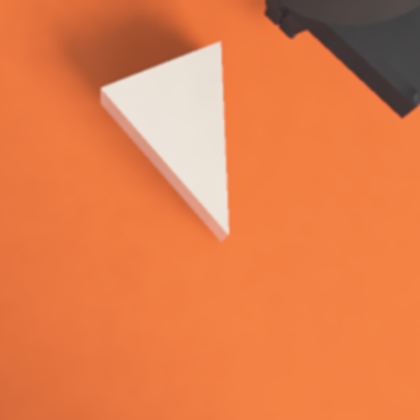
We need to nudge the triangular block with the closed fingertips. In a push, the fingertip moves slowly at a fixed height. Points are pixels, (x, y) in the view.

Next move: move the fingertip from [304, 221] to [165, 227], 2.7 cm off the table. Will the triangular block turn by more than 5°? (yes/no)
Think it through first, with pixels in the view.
In the view, it goes mostly left.
The center of mass is at [180, 128]. Projected to the push's height, it's at [182, 124].
The push's line passes below the center of mass.
Pushing left, below the center of mass, turns it clockwise.
Answer: yes
